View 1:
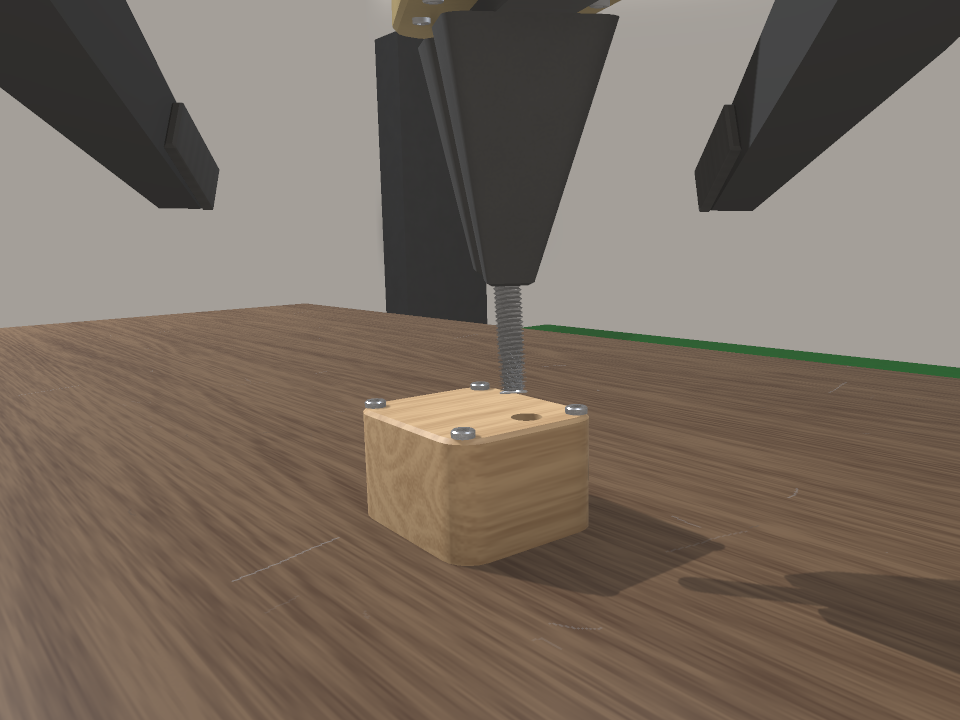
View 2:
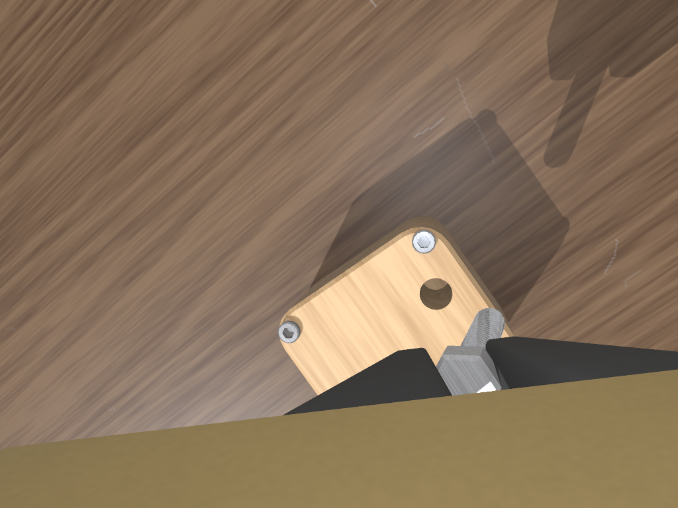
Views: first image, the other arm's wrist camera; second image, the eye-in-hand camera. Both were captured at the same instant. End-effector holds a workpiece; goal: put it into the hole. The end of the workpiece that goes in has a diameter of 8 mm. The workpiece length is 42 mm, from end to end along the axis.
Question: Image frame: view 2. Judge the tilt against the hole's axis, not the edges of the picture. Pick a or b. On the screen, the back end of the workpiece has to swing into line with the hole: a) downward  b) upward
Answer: b
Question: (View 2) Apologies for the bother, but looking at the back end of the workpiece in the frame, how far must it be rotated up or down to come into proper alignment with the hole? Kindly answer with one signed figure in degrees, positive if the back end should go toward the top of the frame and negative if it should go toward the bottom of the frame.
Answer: +1.9°
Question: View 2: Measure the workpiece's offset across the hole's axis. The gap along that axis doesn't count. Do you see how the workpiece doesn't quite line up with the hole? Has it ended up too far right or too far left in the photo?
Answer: It's ended up too far right.
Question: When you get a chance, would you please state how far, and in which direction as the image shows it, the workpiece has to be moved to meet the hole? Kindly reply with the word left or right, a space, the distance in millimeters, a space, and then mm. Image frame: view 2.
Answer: left 14.2 mm
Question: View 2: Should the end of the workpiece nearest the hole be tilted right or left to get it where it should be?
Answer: left
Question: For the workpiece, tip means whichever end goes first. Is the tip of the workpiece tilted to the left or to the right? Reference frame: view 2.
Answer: The tip is tilted to the right.
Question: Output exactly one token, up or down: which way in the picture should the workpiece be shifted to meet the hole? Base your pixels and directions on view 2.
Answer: up
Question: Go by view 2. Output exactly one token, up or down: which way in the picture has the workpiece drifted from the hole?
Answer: down
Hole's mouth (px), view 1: (526, 416)
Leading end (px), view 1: (513, 393)
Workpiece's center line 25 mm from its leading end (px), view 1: (508, 303)
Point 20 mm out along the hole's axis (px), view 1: (525, 350)
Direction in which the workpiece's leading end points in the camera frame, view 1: [0.06, 1.00, -0.06]
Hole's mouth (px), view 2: (435, 294)
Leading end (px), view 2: (489, 321)
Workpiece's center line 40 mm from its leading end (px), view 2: (464, 382)
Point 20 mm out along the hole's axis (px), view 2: (436, 312)
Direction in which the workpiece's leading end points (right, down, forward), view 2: [0.38, -0.18, 0.91]
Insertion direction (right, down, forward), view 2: [0.17, -0.16, 0.97]
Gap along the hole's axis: 10.3 mm
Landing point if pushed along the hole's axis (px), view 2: (486, 311)
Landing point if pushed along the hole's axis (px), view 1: (514, 429)
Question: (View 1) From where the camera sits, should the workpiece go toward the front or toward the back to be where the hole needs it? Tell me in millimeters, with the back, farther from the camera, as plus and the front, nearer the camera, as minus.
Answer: +14.4 mm
